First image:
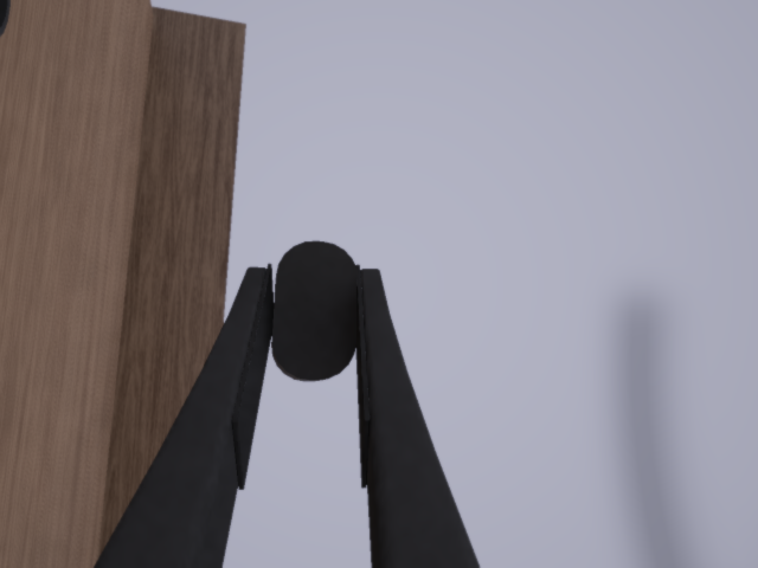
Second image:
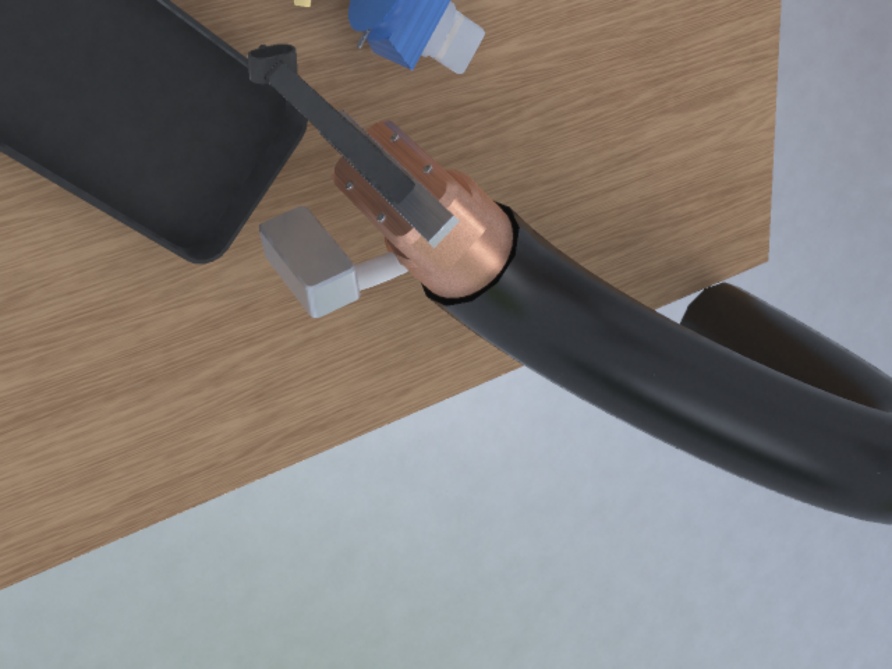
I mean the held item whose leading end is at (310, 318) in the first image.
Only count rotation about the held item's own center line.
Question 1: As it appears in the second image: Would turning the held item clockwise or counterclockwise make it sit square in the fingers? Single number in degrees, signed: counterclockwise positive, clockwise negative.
-2
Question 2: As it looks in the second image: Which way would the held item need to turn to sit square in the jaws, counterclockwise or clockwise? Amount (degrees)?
clockwise, 2°
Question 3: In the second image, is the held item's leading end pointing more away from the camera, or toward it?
toward
